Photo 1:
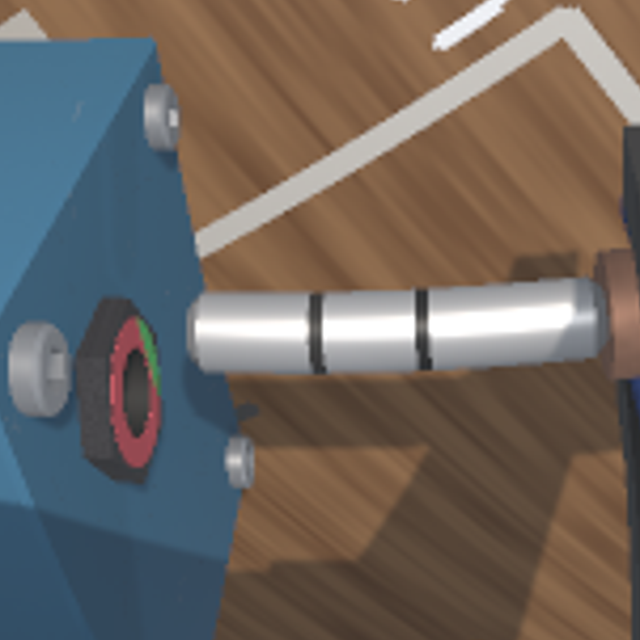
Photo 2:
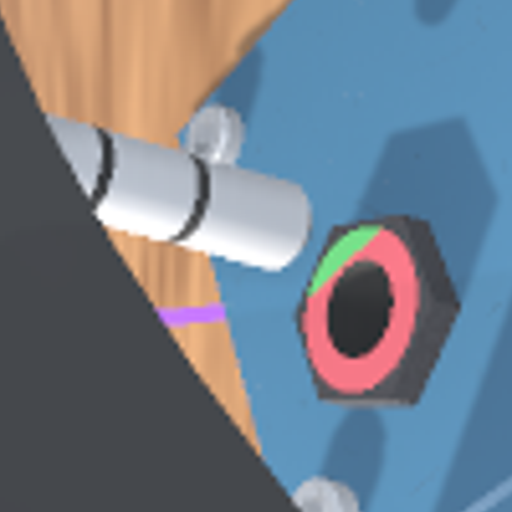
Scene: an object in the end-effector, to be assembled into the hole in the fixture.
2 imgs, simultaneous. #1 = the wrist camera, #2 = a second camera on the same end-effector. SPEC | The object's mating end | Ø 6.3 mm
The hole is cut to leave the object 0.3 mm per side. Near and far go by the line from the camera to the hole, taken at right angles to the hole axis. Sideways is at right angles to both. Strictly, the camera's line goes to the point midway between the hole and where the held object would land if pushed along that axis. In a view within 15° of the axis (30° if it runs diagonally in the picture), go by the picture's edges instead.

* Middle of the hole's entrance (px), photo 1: (136, 392)
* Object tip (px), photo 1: (193, 331)
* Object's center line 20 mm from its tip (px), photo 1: (465, 327)
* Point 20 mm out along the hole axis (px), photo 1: (424, 387)
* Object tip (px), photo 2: (291, 228)
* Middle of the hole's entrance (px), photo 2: (359, 308)
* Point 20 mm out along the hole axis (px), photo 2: (98, 245)
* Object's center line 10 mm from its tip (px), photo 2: (169, 195)
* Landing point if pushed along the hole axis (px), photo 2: (327, 238)
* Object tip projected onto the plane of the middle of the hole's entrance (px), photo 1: (153, 331)
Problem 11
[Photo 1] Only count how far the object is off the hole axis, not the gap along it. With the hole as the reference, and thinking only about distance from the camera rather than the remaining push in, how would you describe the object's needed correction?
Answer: Closer to the camera
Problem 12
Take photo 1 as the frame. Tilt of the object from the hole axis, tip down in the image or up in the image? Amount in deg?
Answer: Up, 2°
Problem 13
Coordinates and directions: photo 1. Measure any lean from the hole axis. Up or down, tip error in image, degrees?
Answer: Up 2°
